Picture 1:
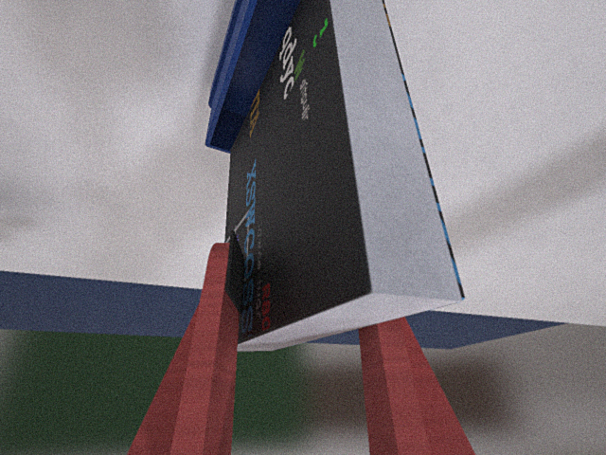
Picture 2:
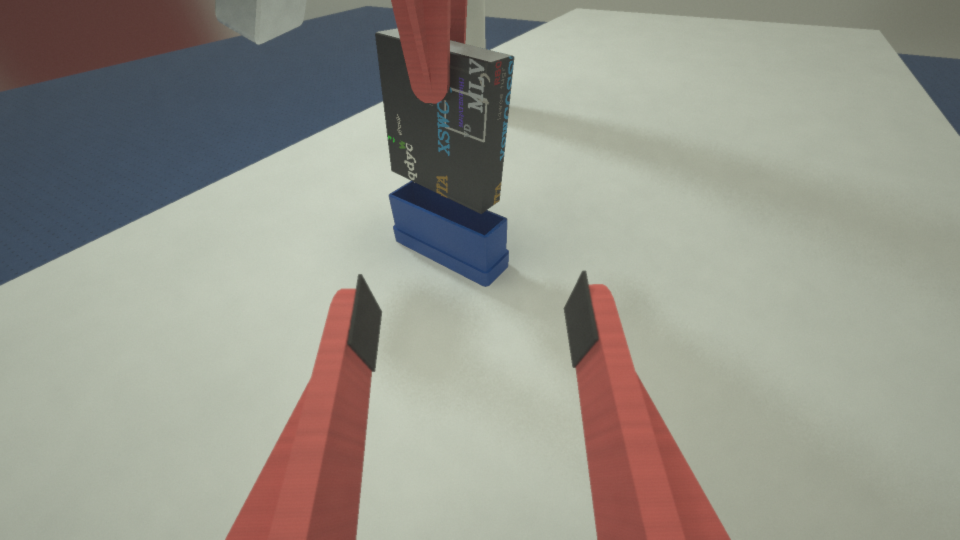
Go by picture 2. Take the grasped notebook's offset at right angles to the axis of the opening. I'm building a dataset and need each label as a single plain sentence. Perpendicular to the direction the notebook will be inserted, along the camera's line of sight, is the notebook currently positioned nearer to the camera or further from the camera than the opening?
It is positioned further from the camera.
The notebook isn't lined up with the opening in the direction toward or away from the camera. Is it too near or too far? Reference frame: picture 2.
Too far
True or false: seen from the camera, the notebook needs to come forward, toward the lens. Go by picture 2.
True
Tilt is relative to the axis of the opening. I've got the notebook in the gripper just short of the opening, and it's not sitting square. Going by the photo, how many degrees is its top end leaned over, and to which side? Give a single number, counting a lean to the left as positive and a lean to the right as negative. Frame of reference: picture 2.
-4°
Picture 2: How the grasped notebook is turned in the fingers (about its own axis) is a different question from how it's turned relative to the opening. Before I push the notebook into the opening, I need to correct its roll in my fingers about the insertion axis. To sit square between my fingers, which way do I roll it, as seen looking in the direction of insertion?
Counterclockwise
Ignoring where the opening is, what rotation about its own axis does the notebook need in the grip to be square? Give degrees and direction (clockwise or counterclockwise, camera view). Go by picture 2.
27° counterclockwise
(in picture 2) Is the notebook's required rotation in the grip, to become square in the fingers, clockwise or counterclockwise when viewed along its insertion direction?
Counterclockwise
